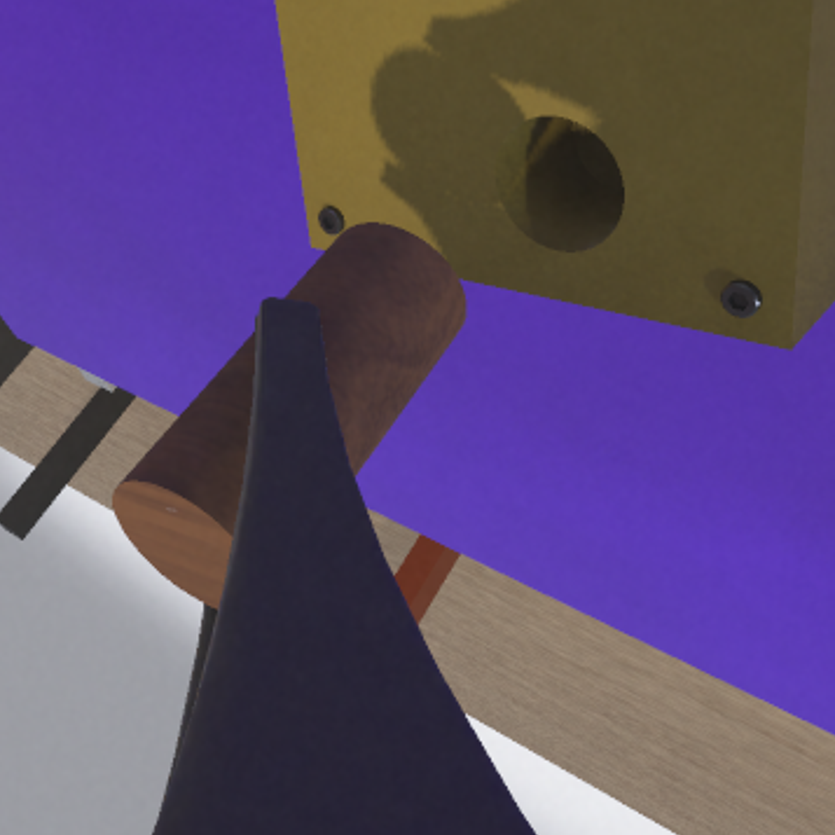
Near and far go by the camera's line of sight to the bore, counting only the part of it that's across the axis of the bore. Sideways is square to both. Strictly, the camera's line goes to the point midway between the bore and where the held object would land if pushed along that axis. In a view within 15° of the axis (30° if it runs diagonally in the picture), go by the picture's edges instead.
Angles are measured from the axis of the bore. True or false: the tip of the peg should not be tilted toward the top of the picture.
True
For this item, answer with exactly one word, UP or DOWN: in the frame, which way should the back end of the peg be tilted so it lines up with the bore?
UP
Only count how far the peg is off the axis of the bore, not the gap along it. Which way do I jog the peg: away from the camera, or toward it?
toward
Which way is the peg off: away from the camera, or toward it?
away
